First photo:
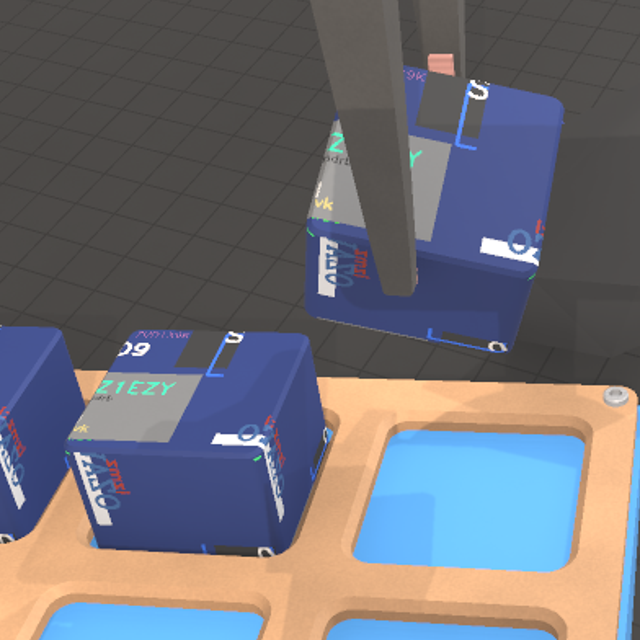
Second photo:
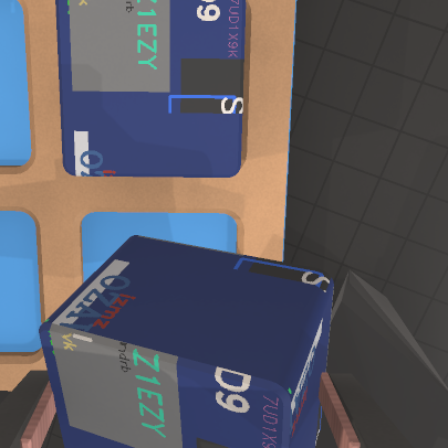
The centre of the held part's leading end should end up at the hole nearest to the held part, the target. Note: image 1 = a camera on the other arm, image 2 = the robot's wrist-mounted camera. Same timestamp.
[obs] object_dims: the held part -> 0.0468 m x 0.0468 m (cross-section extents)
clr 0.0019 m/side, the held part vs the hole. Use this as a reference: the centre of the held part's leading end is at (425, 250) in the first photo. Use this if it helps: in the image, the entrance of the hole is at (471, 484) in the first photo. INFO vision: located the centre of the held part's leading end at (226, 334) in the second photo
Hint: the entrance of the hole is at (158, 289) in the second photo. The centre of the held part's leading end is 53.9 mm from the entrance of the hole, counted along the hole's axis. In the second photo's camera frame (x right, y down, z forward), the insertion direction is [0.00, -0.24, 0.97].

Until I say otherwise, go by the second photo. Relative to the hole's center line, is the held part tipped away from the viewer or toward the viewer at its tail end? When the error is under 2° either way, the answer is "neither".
away
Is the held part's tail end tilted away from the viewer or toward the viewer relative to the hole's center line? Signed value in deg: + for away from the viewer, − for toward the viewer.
17
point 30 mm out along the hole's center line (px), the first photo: (460, 385)
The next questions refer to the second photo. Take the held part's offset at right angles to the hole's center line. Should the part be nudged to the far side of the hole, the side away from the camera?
Yes
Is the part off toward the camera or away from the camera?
toward the camera
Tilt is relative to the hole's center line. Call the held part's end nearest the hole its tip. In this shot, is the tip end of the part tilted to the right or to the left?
It's tilted to the right.
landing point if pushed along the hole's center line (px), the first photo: (447, 432)
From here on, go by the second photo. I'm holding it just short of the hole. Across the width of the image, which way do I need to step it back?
To the left.
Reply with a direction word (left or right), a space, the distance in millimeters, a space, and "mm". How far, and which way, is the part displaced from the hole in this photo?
right 19 mm
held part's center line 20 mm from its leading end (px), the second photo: (191, 395)
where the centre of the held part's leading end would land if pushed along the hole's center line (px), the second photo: (217, 263)
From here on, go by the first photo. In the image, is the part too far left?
Yes
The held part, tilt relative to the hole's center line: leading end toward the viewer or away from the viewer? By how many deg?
away, 27°
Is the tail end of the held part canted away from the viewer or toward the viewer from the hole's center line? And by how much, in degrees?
toward, 27°
